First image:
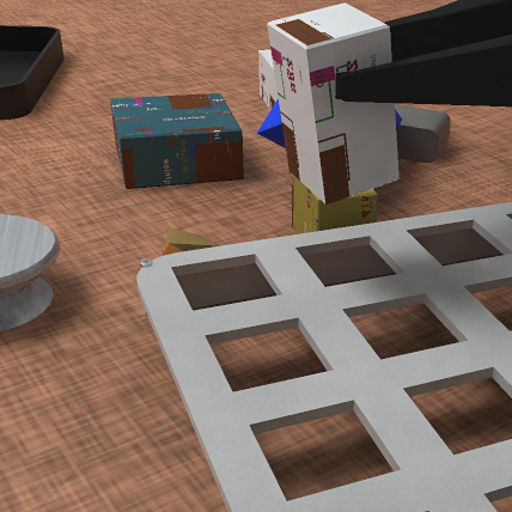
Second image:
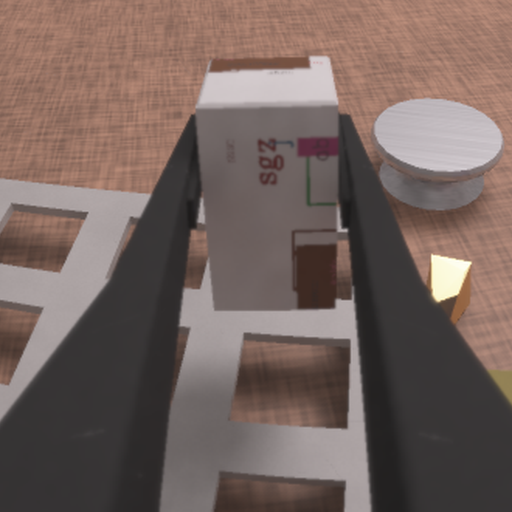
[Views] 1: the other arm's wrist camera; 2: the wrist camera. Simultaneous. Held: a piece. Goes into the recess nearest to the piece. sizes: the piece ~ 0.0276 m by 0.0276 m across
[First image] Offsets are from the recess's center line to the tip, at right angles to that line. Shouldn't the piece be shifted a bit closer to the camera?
No

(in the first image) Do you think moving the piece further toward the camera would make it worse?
Yes

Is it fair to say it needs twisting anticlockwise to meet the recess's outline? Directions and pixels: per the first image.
No

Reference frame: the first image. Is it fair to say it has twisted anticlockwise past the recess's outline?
Yes

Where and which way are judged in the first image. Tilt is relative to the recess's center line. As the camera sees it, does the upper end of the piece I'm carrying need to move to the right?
Yes

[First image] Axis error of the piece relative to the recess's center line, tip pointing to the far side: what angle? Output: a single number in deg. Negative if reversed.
+6

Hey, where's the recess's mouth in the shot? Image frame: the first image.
(349, 259)

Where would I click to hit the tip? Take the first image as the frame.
(343, 176)

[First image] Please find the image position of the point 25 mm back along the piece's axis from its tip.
(336, 107)

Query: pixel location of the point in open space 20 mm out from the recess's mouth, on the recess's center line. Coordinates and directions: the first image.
(350, 210)

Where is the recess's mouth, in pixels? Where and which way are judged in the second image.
(292, 378)

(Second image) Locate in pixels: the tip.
(275, 276)

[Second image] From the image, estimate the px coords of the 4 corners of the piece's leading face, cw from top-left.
(225, 247), (326, 245), (332, 309), (217, 311)

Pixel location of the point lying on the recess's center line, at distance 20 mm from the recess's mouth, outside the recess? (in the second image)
(293, 334)

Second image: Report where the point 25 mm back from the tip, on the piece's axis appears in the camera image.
(272, 189)

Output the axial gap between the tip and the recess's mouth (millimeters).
36

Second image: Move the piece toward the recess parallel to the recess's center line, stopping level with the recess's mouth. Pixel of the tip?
(276, 362)

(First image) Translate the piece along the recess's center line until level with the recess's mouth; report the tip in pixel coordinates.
(340, 268)

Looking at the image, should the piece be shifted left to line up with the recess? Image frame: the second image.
No
